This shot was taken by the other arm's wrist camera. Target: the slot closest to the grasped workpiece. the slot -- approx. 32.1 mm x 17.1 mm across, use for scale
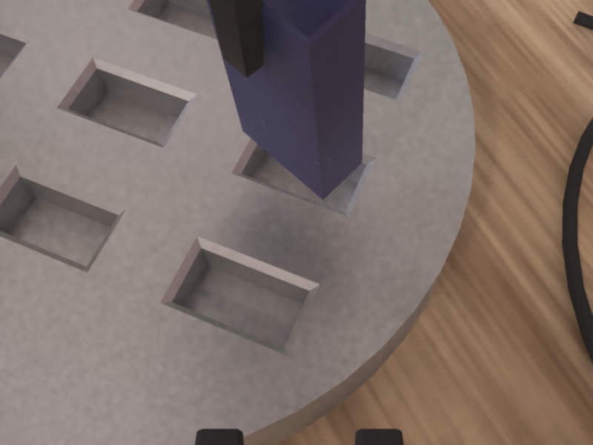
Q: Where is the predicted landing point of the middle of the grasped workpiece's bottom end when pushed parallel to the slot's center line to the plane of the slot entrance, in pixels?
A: (301, 184)

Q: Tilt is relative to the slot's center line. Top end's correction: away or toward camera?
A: away

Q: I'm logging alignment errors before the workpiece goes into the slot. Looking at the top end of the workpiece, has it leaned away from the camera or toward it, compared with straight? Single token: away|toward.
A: toward

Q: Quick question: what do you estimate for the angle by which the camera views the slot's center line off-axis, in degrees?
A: 32°

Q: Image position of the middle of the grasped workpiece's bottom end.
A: (301, 148)

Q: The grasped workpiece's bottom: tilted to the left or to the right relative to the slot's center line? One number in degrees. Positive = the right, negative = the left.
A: 4

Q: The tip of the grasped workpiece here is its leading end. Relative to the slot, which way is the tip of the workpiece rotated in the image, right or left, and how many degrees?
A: Right, 4 degrees

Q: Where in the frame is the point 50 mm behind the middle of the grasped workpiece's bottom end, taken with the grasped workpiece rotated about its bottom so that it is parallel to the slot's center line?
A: (303, 9)

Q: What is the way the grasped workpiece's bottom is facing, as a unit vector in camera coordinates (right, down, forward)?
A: [0.07, 0.39, 0.92]

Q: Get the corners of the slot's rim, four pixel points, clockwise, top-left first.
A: (265, 124), (367, 160), (345, 208), (240, 170)

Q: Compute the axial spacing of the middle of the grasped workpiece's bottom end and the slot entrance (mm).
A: 18.3 mm

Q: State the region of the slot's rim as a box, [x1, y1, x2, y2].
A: [240, 124, 367, 208]

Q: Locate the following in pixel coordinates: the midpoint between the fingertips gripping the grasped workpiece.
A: (281, 37)

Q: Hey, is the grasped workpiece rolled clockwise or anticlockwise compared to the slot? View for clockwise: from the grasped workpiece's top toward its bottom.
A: clockwise

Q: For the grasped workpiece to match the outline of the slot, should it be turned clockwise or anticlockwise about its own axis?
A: anticlockwise

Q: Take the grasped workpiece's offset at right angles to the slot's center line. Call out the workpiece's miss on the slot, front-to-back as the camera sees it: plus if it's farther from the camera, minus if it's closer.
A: -6.3 mm

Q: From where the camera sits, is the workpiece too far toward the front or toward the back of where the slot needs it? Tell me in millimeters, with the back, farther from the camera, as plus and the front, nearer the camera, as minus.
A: -6.3 mm

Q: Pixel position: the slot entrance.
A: (304, 165)
